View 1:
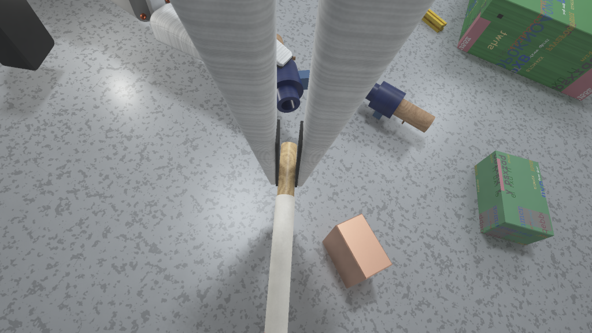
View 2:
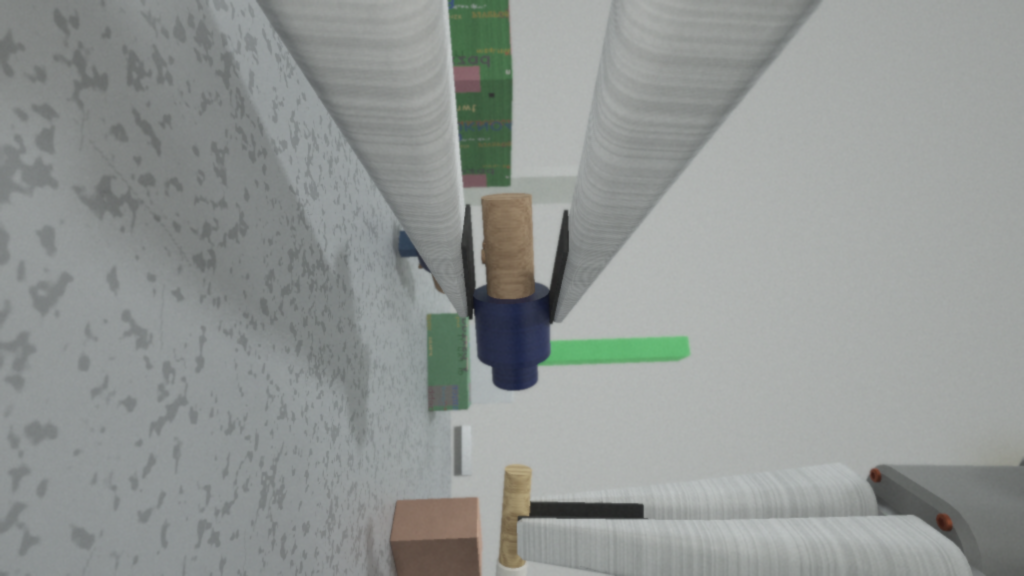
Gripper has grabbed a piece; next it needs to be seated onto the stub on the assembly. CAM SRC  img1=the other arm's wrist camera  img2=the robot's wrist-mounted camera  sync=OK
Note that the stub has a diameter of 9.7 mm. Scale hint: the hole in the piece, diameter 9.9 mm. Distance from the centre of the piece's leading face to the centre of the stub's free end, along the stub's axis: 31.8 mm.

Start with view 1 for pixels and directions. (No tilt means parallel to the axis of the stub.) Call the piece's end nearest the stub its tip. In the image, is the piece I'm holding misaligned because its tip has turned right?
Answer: Yes

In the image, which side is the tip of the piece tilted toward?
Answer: Right

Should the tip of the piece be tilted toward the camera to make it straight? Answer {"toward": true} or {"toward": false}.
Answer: {"toward": false}

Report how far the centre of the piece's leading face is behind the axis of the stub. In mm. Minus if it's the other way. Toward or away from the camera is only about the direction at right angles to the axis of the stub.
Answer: +3

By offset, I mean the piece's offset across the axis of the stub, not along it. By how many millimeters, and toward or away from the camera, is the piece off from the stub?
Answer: 3 mm away from the camera.

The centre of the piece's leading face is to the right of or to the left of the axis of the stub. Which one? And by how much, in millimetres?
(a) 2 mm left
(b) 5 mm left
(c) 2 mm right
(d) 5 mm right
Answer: a

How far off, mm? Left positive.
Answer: 2 mm
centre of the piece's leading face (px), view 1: [288, 105]
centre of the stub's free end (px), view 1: [289, 145]
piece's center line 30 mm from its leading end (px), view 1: [280, 72]
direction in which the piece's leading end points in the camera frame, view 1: [0.21, 0.86, -0.47]
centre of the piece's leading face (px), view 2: [515, 380]
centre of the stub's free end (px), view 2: [518, 469]
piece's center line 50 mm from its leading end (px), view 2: [508, 237]
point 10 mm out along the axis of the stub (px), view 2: [520, 441]
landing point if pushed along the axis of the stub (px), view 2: [509, 471]
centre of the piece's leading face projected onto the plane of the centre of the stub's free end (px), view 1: [285, 147]

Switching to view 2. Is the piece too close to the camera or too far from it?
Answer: Too close

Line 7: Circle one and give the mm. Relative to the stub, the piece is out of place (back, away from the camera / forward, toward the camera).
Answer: Forward, toward the camera, 2 mm

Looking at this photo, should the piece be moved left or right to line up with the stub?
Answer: It should be moved right.

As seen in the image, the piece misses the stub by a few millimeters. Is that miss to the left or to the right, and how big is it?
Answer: To the left, 3 mm
